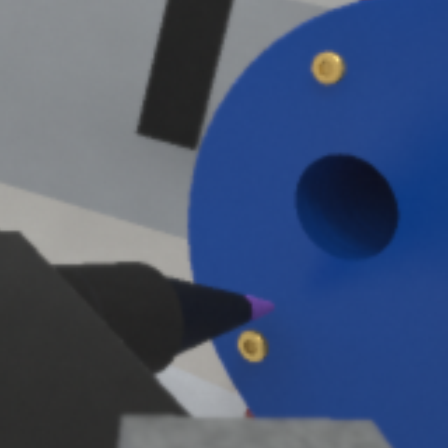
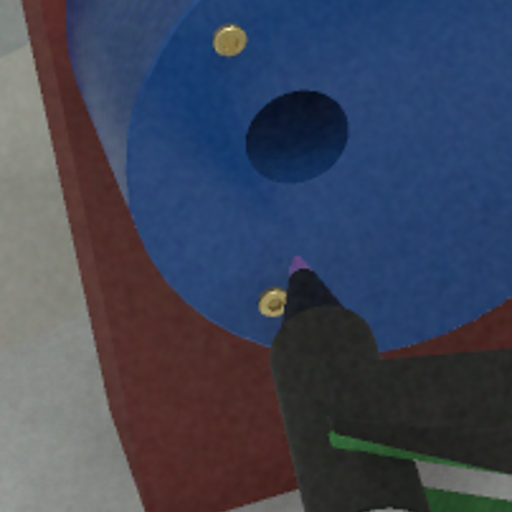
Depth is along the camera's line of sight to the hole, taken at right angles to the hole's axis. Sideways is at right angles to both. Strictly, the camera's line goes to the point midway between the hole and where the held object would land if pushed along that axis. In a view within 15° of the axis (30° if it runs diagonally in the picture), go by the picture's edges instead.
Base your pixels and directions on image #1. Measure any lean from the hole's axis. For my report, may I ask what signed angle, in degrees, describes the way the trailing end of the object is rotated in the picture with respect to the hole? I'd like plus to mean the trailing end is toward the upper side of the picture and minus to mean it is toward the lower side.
+10°

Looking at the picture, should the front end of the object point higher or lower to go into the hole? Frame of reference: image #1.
higher

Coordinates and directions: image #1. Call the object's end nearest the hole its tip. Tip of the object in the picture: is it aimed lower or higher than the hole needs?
lower

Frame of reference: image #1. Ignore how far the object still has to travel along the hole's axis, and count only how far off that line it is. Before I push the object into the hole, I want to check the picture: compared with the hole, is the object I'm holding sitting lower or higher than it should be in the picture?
lower

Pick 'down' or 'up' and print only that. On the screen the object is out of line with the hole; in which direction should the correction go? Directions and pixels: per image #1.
up

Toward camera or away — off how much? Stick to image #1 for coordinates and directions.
14.4 mm away from the camera.

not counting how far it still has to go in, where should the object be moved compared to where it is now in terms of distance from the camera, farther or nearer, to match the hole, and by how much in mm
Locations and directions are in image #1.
nearer, 14.4 mm

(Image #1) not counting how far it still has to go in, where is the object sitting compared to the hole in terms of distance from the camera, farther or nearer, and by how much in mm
farther, 14.4 mm
